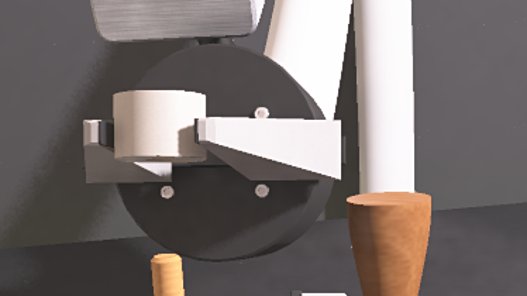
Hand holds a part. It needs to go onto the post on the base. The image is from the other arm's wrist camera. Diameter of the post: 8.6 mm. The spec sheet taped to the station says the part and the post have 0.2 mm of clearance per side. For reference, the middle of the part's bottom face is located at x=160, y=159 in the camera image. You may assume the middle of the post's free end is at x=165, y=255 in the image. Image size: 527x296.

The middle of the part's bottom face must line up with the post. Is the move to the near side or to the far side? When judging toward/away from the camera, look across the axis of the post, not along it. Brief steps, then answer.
Leading end at x=160, y=159, post at x=165, y=255
Gap along the axis ≈ 27.0 mm
Pushed straight on, it lands at x=168, y=253
Its miss has a component of 2.7 px to the far side
Scale that way ≈ 0.71 px/mm
Offset = 2.7 / 0.71 = 3.8 mm
So: near side
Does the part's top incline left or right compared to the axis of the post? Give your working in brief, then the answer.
Leading end at x=160, y=159
10 mm back along its center line: x=160, y=124
If it were straight, that would be at x=157, y=124
The difference has a component of 2.3 px right
At about 3.58 px/mm, that's 2.3 / 3.58 = 0.6 mm
Its top leans asin(0.6 / 10) = 3° that way, so its leading end points left
So: right
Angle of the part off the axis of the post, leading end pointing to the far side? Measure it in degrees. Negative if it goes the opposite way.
-10
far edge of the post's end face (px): x=165, y=253
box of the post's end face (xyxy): [154, 253, 177, 258]
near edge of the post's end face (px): x=165, y=258
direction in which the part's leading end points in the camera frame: [0.01, 1.00, 0.10]
